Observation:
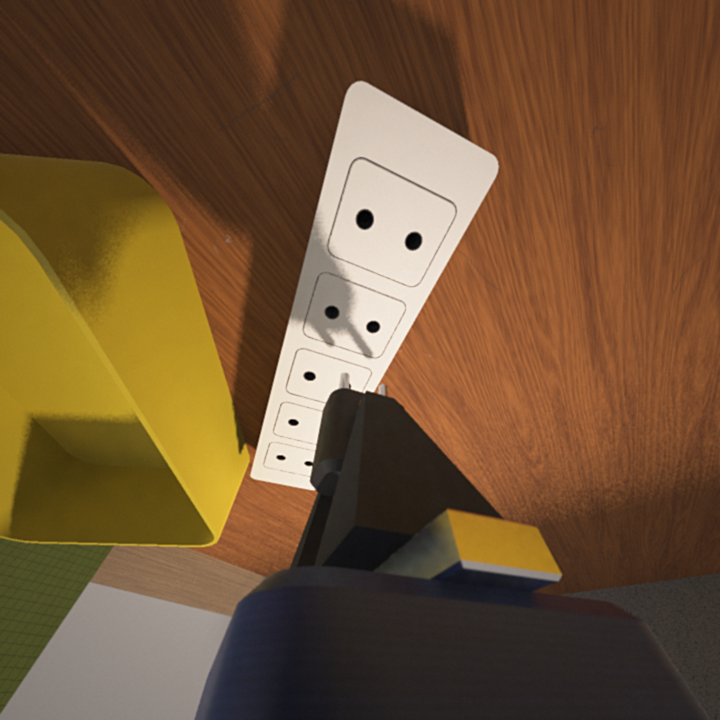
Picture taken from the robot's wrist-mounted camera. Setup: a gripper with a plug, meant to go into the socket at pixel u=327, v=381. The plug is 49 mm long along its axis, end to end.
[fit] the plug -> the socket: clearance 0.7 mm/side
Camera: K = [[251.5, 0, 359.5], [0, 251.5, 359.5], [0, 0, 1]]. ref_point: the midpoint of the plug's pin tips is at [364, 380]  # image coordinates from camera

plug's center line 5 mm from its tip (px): [364, 388]
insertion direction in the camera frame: [0.00, -0.58, 0.82]
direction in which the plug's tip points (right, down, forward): [0.03, -0.64, 0.77]
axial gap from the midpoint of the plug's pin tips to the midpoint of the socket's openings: 8.7 mm
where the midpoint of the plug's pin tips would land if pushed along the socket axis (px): [364, 369]

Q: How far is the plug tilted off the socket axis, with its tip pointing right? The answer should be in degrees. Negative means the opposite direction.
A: +2

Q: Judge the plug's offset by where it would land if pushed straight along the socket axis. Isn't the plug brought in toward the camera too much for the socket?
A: Yes

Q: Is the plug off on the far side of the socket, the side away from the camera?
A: No

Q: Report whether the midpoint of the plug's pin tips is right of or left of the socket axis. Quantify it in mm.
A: right, 17.9 mm

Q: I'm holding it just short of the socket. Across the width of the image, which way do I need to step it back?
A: To the left.
